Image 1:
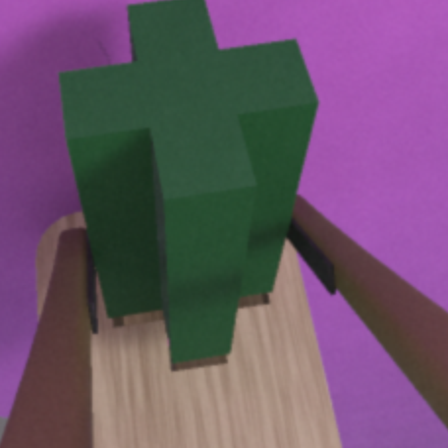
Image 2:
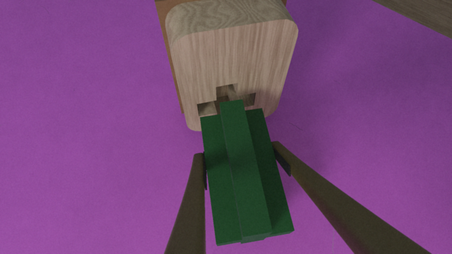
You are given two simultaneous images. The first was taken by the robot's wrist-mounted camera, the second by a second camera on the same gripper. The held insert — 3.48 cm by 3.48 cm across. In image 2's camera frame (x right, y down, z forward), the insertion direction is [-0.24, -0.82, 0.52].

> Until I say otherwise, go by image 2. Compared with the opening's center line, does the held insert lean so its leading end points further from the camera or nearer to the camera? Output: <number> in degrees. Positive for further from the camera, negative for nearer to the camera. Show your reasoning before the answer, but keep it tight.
If it were straight, the held insert would be seen about 57° from end-on
It's seen about 60° from end-on
Its rear end leans 60 - 57 = 3° further from the camera, so its leading end points nearer to the camera
Answer: -3

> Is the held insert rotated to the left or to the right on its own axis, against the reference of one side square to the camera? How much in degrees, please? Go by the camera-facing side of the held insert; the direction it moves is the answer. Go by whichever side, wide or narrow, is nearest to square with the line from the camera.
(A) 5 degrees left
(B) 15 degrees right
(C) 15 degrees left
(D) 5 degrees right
D

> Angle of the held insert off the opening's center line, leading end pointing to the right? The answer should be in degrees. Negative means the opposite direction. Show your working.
Leading end at (231, 117)
50 mm back along its center line: (248, 206)
If it were straight, that would be at (258, 202)
The difference has a component of 10.4 px to the left
At about 2.1 px/mm, that's 10.4 / 2.1 = 5.0 mm
Its rear end leans asin(5.0 / 50) = 6° that way, so its leading end points to the right
Answer: 6

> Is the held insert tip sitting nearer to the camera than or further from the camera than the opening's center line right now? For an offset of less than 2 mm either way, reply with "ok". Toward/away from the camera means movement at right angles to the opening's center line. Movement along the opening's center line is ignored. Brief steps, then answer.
Image 2: leading end at (231, 117), opening at (226, 104)
Image 1: leading end at (185, 279), opening at (187, 289)
Let g be the gap along the axis, d the offset away from image 2's camera, and s the offset to the right in image 2
s ≈ 0.1 mm
In image 2 it looks 7.9 mm out along the axis: 0.81 g + 0.59 d = 7.9
In image 1 it looks 2.2 mm out along the axis: 0.33 g + 0.94 d - 0.11 s = 2.2
Solving: g = 10.8 mm, d = -1.4 mm
Answer: ok

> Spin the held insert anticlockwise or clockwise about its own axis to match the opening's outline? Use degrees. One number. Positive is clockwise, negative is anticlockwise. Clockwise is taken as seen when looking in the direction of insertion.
2

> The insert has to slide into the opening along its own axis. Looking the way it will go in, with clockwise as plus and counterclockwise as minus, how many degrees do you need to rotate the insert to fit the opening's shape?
+2°
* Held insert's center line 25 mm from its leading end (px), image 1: (185, 222)
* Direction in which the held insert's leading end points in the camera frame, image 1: [0.04, 0.56, 0.83]
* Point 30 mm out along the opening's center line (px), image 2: (240, 147)
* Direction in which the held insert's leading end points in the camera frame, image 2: [-0.16, -0.87, 0.47]
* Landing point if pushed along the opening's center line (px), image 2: (226, 103)
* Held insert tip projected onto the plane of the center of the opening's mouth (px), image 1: (189, 295)
